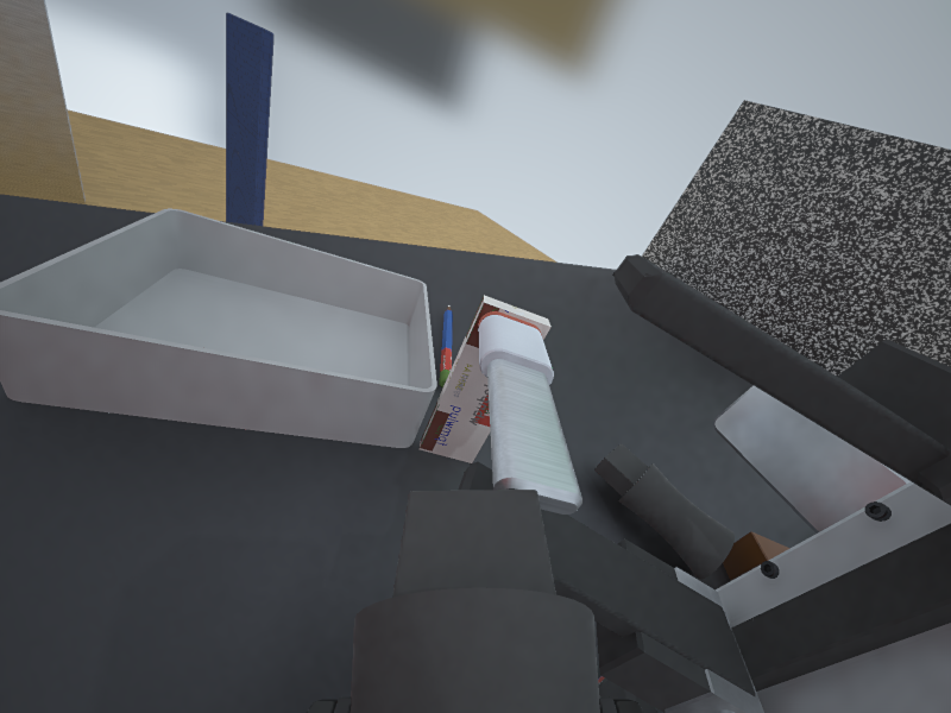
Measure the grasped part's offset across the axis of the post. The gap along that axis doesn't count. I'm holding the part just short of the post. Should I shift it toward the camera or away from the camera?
I should shift it away from the camera.
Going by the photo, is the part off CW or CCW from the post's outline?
It's off 22° CCW.
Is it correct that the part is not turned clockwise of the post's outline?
Yes
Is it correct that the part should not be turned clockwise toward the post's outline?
No
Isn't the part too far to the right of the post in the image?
No
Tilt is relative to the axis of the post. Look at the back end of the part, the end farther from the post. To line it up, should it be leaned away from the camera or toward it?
Toward it
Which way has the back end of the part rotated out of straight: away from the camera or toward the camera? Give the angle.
Away from the camera, 2°
